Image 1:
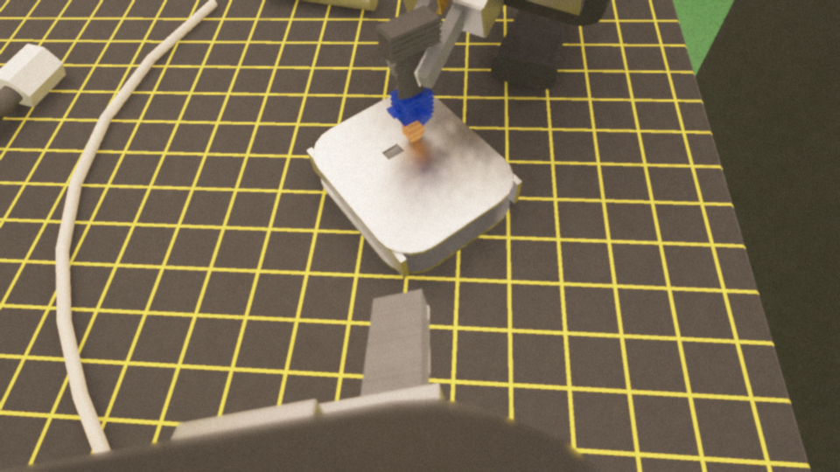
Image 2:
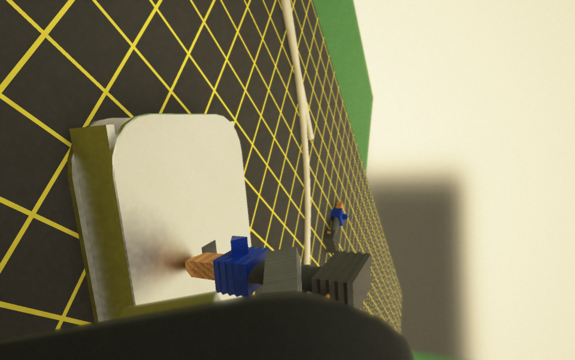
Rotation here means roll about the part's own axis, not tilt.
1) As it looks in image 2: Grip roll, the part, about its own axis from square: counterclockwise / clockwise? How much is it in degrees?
clockwise, 27°
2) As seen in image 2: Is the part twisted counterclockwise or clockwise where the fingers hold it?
clockwise
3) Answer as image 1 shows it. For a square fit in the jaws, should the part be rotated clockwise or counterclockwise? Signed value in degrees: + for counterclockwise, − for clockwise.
27
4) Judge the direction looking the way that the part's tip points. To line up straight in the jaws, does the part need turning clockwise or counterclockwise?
counterclockwise
